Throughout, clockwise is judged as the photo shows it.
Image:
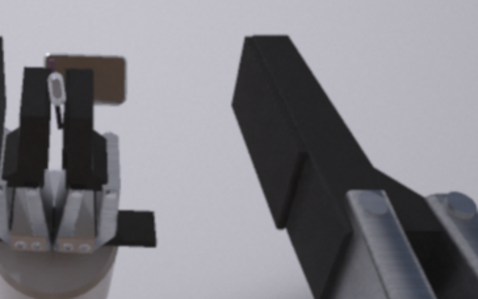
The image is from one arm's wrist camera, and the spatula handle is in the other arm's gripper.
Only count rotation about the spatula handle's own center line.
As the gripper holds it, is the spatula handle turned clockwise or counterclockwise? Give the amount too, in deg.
10° counterclockwise
